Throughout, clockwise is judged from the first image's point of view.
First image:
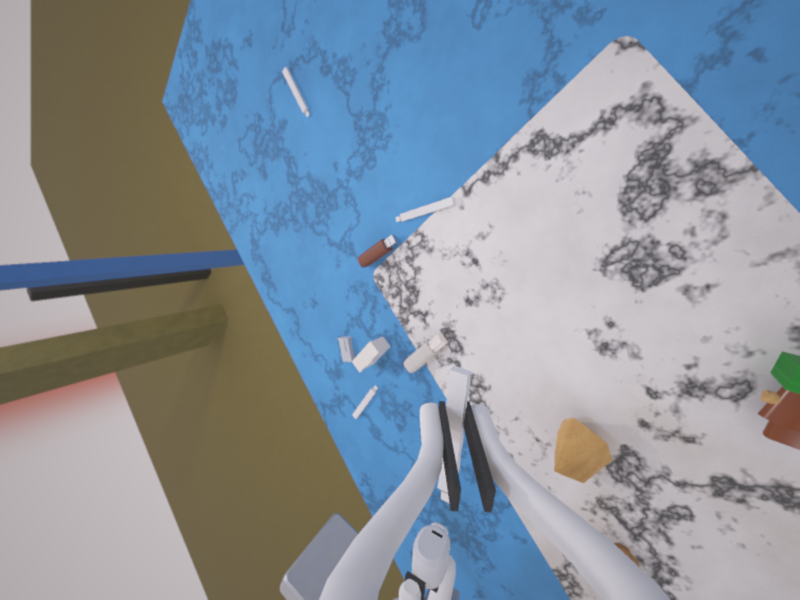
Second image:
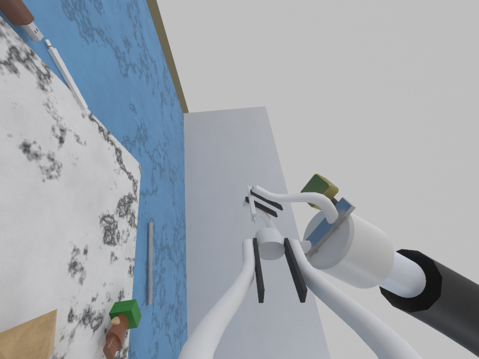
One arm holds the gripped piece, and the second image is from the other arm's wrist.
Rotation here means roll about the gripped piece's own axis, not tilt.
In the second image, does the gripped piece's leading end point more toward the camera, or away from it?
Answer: toward
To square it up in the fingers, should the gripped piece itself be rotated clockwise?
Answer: no
